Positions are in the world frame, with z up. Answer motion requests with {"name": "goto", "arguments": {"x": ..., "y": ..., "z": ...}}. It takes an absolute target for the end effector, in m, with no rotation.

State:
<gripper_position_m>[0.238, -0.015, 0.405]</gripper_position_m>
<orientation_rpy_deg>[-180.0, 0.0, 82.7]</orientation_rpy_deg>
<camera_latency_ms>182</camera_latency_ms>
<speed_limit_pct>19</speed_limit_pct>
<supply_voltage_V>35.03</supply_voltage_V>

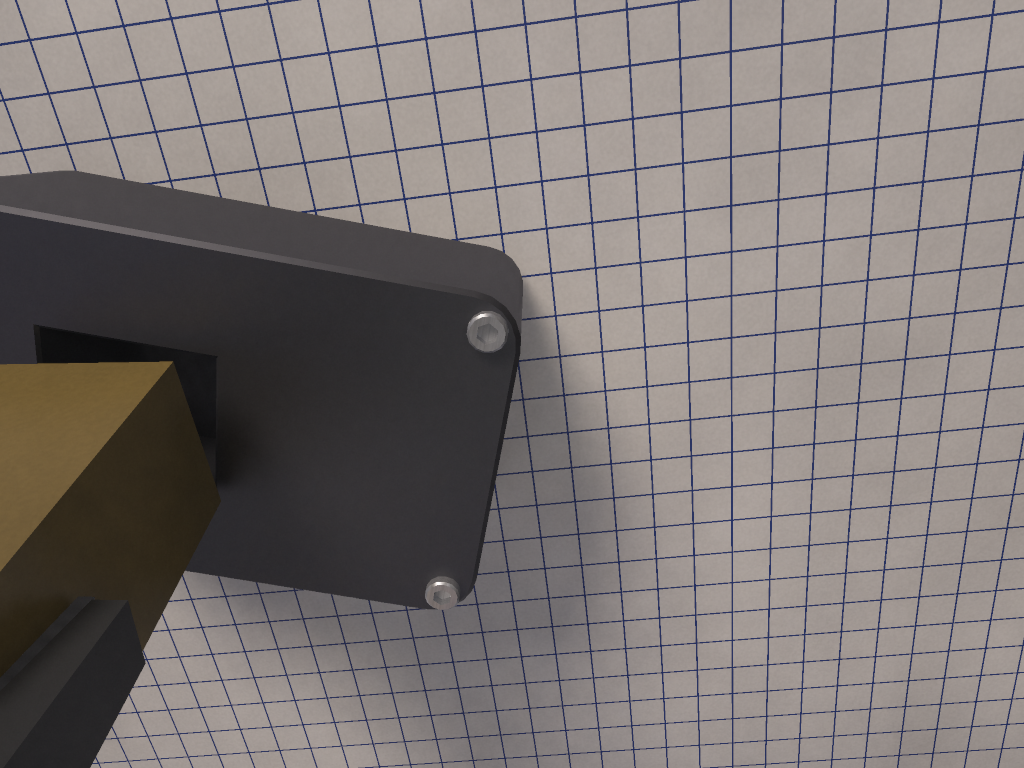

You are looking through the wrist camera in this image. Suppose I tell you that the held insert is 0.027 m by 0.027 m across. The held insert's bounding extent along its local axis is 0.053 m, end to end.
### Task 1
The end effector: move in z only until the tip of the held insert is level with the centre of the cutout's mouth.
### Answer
{"name": "goto", "arguments": {"x": 0.238, "y": -0.015, "z": 0.401}}
